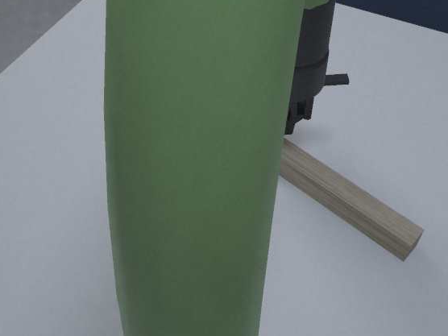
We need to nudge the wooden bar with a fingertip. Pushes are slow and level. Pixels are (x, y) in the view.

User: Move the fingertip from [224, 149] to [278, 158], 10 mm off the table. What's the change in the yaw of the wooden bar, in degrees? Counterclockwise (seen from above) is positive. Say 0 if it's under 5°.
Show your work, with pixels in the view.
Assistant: In the view, it goes mostly right.
The center of mass is at [323, 184].
The push's line passes above the center of mass.
Pushing right, above the center of mass, turns it clockwise.
Answer: -14
